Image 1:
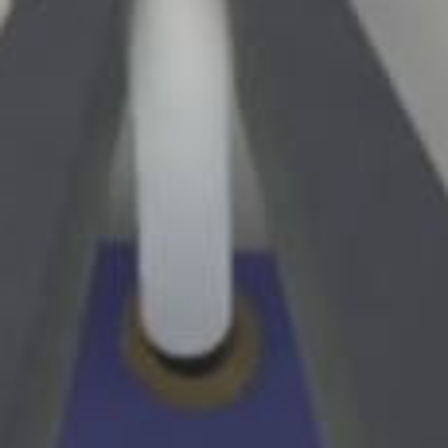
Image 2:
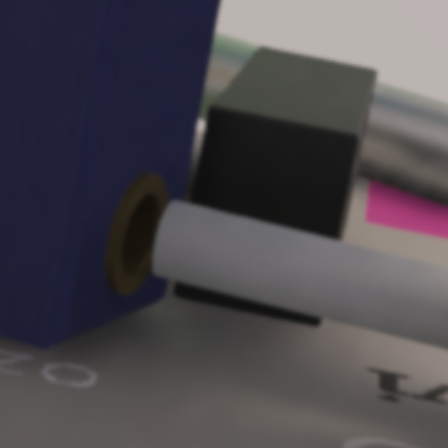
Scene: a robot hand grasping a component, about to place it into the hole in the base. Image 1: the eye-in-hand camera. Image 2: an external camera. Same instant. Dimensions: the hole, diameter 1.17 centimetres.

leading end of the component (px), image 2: [165, 238]
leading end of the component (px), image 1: [186, 312]
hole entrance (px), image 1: [190, 329]
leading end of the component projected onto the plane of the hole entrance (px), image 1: [183, 331]
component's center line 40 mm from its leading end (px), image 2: [430, 304]
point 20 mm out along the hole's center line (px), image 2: [266, 269]
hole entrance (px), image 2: [141, 234]
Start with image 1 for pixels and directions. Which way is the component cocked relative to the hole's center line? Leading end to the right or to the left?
right
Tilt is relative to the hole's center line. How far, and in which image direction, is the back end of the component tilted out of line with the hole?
7° to the left
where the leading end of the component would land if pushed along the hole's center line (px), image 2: [144, 232]
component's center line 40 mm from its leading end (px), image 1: [180, 63]
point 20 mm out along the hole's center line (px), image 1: [207, 213]
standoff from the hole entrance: 0.003 m
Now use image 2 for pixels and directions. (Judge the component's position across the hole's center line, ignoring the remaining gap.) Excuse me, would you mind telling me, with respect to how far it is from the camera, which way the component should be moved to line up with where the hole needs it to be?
Nearer the camera
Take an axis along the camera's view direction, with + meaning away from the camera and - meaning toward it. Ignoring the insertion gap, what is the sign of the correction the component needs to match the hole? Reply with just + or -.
-
